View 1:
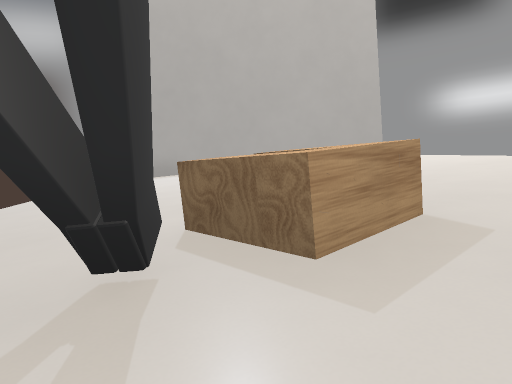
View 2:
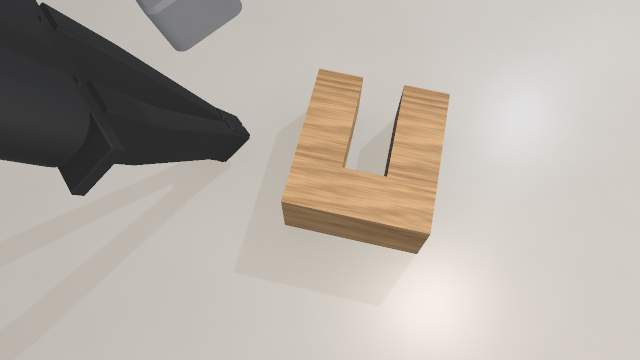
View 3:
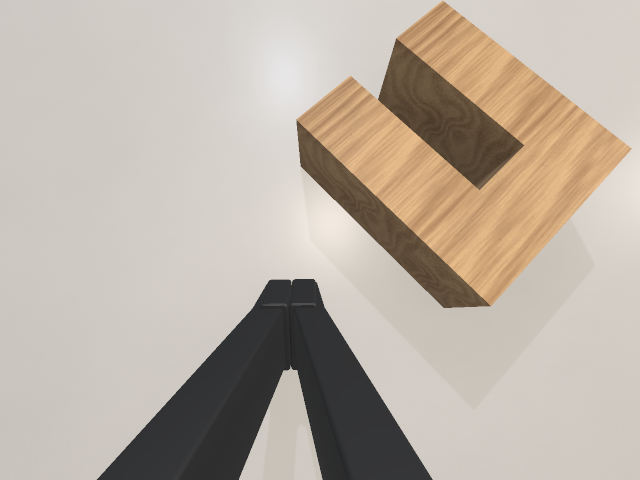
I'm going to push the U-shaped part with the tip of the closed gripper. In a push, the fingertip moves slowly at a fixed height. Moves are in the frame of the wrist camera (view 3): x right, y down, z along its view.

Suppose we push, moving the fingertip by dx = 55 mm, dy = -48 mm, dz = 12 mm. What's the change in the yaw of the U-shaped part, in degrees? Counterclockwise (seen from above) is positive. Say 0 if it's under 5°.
0

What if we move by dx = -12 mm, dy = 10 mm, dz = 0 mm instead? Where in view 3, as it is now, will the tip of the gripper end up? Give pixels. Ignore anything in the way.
(260, 336)

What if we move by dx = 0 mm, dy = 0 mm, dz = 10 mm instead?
(295, 303)

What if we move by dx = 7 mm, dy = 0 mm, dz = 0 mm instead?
(310, 308)
